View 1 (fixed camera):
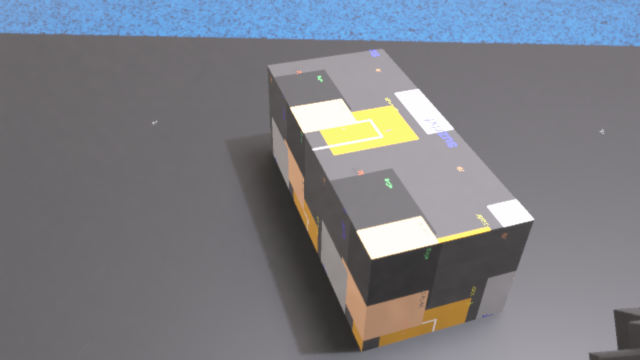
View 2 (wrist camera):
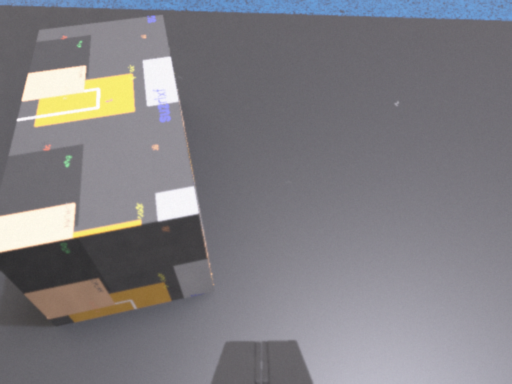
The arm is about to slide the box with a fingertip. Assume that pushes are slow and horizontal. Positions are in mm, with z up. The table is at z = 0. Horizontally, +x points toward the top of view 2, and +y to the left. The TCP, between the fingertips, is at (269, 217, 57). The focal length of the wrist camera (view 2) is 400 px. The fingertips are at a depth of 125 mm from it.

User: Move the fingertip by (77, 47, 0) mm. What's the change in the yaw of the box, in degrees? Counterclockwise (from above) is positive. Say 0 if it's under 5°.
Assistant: 0

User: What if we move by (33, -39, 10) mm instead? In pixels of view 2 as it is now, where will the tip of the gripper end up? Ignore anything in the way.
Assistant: (372, 263)

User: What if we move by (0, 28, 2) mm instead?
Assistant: (171, 372)

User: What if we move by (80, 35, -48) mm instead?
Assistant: (195, 243)

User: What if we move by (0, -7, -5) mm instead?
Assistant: (284, 378)

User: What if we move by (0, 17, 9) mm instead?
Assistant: (205, 364)
